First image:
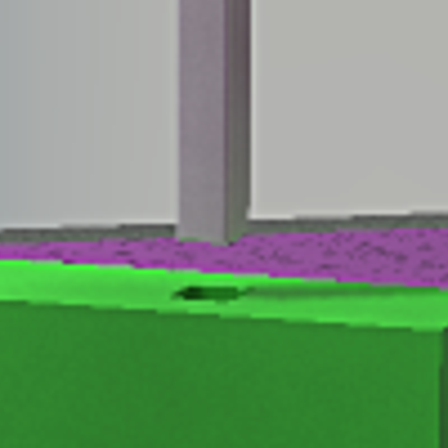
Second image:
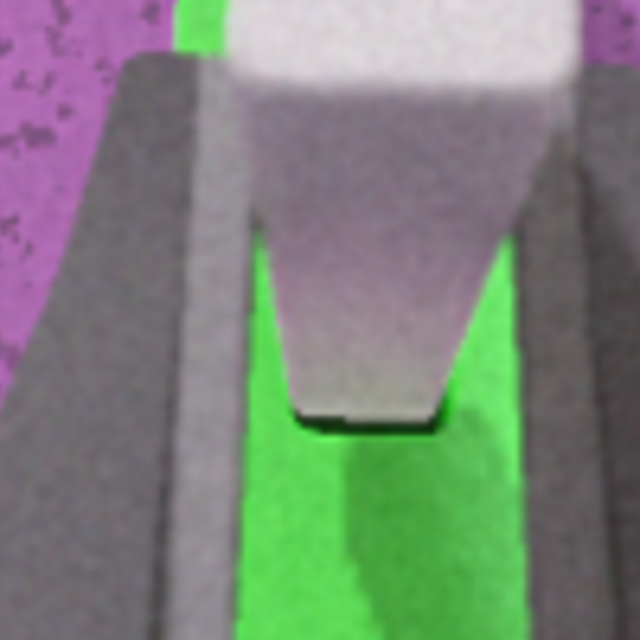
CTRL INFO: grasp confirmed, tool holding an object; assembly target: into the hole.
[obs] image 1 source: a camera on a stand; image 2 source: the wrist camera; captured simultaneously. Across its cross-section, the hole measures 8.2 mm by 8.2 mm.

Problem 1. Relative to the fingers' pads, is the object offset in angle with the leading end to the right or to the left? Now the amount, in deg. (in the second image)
0°
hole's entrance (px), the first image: (211, 292)
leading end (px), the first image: (212, 236)
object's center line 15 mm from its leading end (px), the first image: (213, 111)
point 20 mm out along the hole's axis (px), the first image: (212, 126)
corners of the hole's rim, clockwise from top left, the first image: (167, 297), (193, 283), (256, 287), (230, 301)
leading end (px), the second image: (364, 333)
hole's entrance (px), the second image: (371, 342)
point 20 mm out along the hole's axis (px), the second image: (376, 294)
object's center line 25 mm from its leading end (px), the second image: (371, 266)
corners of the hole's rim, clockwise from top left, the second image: (293, 251), (452, 255), (452, 437), (288, 432)
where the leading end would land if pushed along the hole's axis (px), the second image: (363, 348)
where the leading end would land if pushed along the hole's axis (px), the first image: (212, 293)
